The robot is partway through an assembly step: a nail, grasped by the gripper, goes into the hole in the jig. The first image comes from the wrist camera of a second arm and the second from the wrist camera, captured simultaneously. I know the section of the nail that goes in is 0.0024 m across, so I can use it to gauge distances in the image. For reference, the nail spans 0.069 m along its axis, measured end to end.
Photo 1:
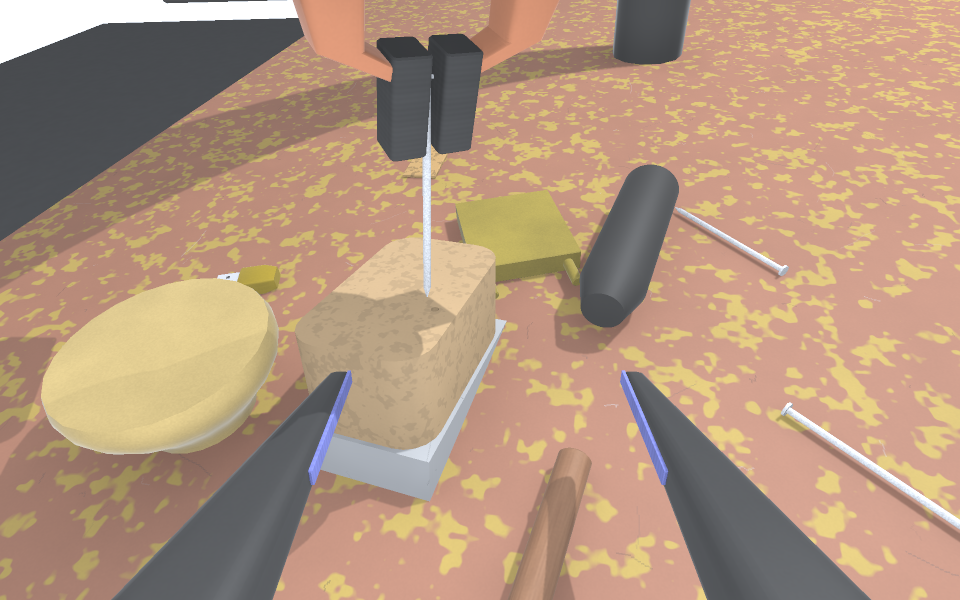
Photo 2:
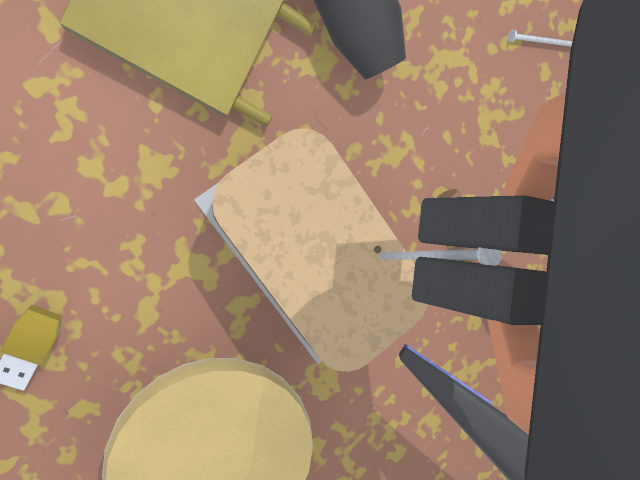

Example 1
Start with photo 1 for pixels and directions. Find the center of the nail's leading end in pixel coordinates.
[427, 296]

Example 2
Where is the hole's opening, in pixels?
[434, 309]

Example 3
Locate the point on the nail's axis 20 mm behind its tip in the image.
[426, 241]

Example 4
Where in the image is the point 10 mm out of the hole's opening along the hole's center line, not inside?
[433, 283]

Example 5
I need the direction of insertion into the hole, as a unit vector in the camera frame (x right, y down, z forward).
[0.01, 0.86, 0.51]

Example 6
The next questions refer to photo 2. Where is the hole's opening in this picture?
[377, 249]

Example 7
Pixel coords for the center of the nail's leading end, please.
[379, 256]

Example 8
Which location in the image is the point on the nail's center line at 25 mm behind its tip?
[408, 255]

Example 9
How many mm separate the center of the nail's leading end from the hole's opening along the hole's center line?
5.1 mm

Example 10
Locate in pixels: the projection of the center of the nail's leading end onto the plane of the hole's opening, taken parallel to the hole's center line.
[374, 255]

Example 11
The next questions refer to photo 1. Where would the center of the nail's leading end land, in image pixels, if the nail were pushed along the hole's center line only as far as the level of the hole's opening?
[428, 309]

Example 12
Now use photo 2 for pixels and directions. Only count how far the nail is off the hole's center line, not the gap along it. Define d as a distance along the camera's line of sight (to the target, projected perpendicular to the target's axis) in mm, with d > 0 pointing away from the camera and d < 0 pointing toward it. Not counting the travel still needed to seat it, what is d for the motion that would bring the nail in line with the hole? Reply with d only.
0.7

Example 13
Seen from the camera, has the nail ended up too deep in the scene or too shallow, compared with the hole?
Too shallow

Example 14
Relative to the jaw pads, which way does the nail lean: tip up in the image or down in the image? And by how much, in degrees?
3.7° down

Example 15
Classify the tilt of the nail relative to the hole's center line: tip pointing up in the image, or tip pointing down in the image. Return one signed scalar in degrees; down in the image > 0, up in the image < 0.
3.7

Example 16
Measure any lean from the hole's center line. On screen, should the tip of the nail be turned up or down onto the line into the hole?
up
